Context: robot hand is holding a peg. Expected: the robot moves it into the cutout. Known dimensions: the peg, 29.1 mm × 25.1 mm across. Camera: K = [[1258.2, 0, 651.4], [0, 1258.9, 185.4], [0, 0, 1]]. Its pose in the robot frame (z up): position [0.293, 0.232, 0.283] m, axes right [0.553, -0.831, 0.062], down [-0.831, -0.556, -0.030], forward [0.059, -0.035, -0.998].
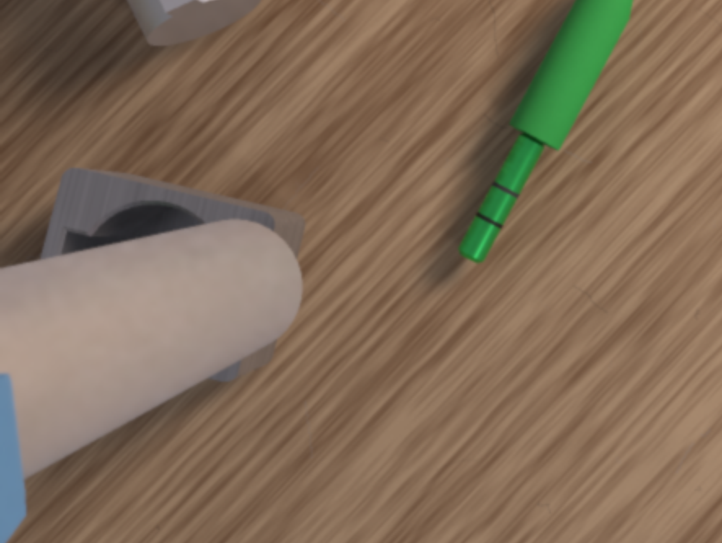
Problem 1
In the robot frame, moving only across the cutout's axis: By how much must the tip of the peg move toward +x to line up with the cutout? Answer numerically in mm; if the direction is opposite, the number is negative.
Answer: -10
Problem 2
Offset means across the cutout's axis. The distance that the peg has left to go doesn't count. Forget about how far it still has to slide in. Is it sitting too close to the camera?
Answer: Yes
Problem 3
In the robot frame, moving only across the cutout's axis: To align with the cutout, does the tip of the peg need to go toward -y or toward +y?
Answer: +y
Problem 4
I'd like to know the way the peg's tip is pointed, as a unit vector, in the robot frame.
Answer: [0.11, -0.02, -0.99]
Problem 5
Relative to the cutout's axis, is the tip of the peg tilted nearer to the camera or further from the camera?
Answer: Nearer
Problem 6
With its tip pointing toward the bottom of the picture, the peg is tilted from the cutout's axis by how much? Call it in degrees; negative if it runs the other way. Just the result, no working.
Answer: -4
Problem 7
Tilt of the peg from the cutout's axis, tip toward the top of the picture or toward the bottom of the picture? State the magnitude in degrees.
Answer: Up, 4°
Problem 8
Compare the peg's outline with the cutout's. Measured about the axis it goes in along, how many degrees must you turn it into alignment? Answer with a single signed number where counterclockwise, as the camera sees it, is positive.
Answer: -14 degrees
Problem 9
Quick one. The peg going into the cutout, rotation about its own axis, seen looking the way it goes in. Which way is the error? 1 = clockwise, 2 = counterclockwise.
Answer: 2
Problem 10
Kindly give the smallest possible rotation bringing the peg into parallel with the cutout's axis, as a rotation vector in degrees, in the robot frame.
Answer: [1, 6, 0]
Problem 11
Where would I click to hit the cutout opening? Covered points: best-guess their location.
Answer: [150, 274]
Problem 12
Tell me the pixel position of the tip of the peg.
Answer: [235, 285]
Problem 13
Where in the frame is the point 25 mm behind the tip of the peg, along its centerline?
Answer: [184, 305]
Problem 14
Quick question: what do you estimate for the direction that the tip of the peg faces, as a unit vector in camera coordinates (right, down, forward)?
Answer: [0.01, -0.05, 1.00]
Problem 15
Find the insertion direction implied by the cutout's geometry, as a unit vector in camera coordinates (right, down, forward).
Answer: [-0.06, 0.03, 1.00]
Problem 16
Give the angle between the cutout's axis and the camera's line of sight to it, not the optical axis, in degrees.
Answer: 18°
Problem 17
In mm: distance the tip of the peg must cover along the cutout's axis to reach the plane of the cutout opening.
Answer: 13 mm
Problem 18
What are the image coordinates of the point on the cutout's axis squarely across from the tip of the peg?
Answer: [126, 277]
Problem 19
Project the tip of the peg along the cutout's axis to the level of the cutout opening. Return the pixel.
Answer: [253, 282]
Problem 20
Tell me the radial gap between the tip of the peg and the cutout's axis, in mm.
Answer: 20 mm
